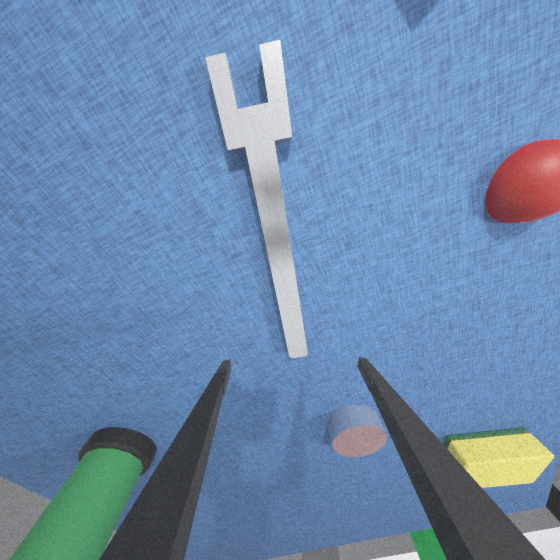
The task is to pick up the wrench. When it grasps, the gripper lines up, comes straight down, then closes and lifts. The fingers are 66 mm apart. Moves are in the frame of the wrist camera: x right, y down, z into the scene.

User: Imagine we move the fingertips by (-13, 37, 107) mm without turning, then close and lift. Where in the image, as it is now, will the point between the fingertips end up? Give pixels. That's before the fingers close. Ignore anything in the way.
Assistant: (274, 355)

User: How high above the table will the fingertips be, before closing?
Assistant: 5 mm

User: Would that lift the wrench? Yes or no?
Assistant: No
